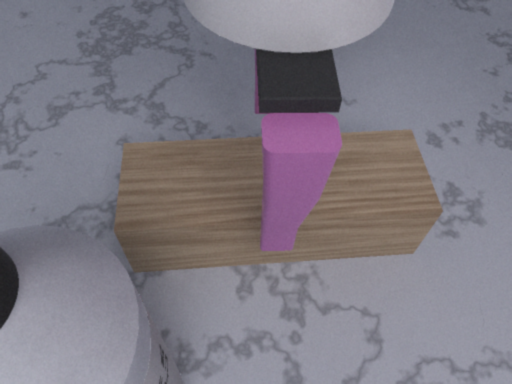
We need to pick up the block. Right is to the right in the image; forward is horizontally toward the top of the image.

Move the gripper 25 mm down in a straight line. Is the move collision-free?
Yes.
